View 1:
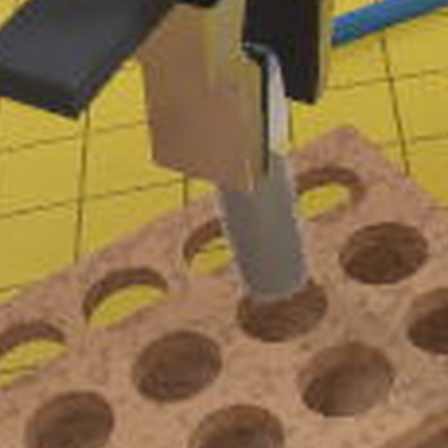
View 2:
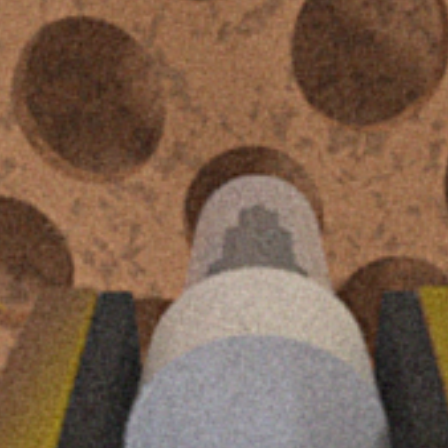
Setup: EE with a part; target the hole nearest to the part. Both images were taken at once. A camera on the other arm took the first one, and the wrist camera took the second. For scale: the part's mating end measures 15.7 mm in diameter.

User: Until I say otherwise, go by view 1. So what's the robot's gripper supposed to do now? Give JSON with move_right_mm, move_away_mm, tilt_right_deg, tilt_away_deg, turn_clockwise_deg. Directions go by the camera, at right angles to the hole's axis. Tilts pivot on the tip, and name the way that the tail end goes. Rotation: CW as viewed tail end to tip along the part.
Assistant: {"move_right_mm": -0.1, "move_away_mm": -0.8, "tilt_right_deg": 0, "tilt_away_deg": -1, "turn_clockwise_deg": 0}
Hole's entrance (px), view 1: (282, 308)
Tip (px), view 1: (275, 277)
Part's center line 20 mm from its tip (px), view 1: (257, 204)
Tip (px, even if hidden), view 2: (257, 237)
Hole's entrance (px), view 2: (252, 221)
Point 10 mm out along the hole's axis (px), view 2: (251, 244)
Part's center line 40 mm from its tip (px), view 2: (257, 380)
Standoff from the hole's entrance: 0.8 cm
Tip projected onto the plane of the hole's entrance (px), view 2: (257, 218)
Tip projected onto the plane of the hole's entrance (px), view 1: (282, 305)
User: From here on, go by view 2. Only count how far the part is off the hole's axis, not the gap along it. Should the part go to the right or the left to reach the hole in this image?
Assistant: The left
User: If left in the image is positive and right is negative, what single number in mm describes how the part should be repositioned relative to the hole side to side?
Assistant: +1 mm
